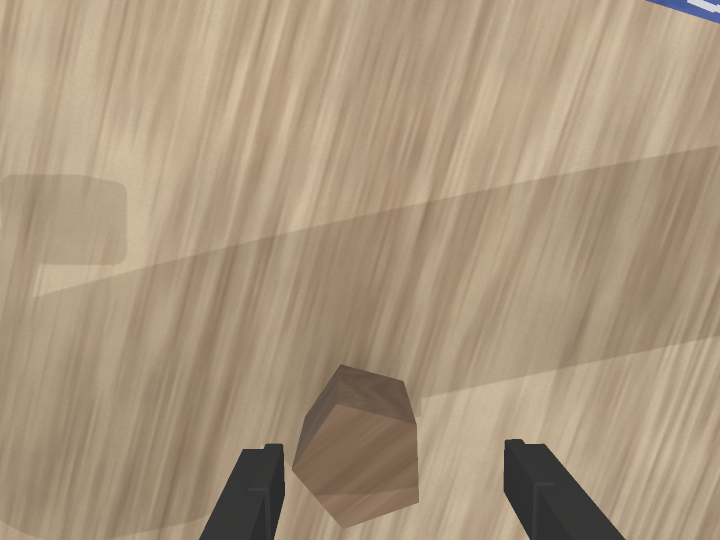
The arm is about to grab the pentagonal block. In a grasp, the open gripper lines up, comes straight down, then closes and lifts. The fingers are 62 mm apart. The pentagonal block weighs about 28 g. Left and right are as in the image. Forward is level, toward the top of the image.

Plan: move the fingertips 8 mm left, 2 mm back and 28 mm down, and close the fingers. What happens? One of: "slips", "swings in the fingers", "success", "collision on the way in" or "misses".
success

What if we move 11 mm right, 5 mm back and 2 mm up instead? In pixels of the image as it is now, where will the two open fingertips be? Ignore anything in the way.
(324, 488) and (545, 484)

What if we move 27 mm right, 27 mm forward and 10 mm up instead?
(382, 392) and (625, 387)

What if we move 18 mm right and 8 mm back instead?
(348, 495) and (565, 491)

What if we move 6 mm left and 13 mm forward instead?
(263, 424) and (485, 420)

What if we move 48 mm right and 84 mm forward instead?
(463, 167) and (697, 164)
